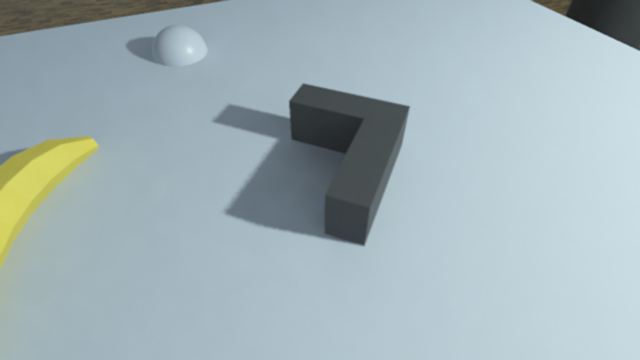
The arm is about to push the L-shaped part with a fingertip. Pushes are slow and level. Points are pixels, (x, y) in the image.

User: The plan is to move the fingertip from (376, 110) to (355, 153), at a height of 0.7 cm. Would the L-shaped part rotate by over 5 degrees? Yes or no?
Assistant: No
